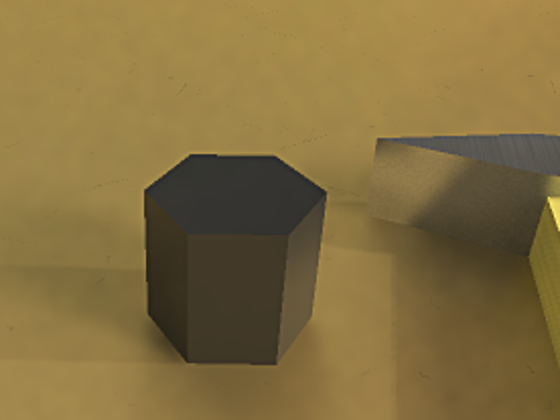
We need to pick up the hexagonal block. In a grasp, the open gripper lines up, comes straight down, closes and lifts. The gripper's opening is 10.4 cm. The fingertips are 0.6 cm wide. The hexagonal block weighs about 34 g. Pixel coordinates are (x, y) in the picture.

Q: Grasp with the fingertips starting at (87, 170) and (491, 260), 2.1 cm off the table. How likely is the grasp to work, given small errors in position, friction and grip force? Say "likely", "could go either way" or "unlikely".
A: unlikely
